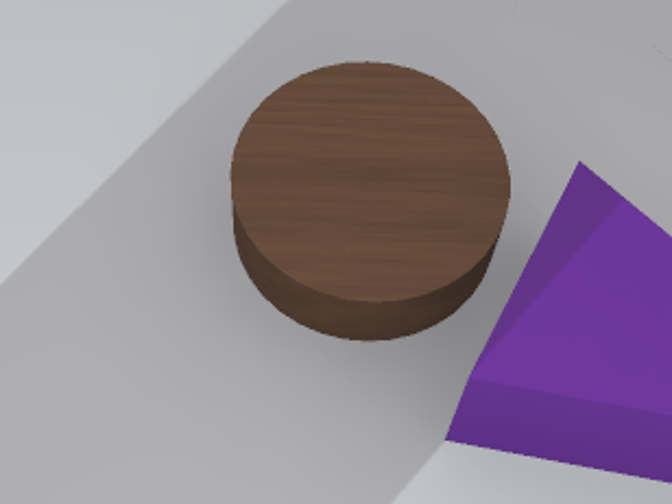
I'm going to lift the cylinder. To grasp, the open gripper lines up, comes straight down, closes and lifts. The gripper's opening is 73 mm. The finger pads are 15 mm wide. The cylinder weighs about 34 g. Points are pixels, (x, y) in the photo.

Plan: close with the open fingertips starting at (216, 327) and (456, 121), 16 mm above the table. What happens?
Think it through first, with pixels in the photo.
Way in: a finger hits the cylinder at (436, 93).
Answer: A finger hits the cylinder on the way in.
